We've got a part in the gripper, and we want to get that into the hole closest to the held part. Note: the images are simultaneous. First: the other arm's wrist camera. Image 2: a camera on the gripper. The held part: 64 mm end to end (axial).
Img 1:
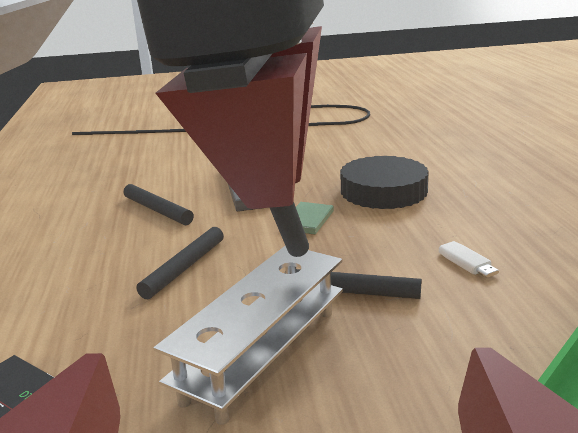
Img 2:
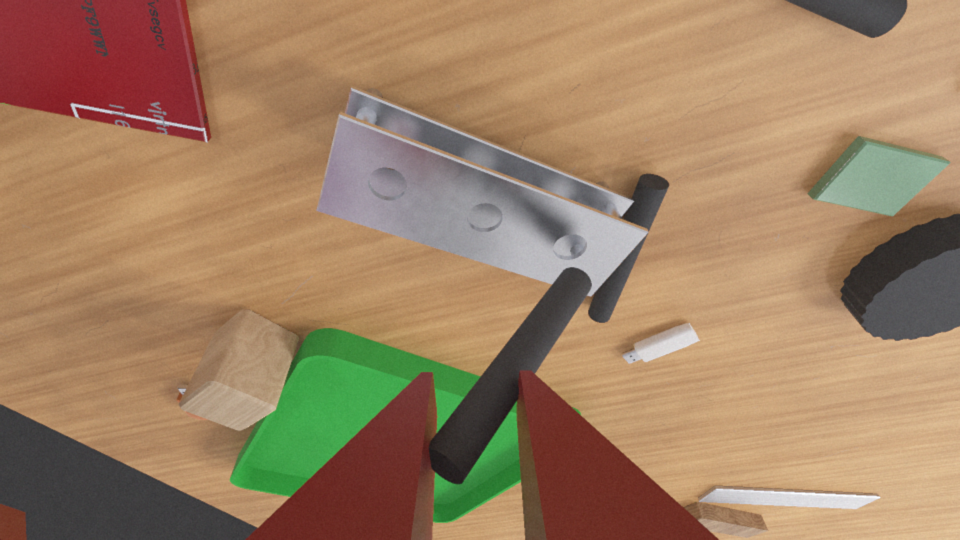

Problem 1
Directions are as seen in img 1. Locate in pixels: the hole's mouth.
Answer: (290, 268)
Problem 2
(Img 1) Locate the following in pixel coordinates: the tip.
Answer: (298, 247)
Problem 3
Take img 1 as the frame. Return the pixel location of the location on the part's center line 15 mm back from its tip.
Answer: (291, 228)
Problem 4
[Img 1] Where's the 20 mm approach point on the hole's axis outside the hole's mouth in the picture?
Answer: (287, 225)
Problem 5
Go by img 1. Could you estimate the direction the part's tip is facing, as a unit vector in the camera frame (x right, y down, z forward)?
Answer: [0.20, 0.52, 0.83]
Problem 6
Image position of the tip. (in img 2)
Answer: (575, 281)
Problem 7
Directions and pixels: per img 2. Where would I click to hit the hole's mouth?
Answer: (570, 247)
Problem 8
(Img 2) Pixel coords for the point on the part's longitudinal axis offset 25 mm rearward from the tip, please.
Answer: (535, 337)
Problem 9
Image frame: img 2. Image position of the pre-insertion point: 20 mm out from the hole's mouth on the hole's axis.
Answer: (583, 298)
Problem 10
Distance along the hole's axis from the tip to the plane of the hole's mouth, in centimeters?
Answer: 1.00 cm
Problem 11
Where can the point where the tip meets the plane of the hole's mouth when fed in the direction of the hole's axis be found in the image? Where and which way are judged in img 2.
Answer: (569, 257)
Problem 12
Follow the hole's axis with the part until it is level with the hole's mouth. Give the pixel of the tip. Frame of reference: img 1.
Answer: (299, 267)
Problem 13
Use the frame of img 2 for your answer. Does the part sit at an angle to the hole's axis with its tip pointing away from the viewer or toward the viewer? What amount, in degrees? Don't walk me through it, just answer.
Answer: 16.7° away
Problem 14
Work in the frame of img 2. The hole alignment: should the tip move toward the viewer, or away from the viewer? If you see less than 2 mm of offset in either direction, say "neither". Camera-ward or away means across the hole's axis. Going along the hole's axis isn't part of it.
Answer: toward
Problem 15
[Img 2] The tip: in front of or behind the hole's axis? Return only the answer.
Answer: behind
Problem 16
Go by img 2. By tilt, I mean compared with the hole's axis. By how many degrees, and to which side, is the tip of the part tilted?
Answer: 29.8° to the right
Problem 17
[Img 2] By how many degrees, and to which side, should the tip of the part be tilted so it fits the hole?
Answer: 29.8° to the left
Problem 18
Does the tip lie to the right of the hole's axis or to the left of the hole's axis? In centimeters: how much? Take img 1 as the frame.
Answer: 0.38 cm right
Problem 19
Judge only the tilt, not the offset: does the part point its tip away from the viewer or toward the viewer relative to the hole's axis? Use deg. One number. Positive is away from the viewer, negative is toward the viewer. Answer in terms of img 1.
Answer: 32.5
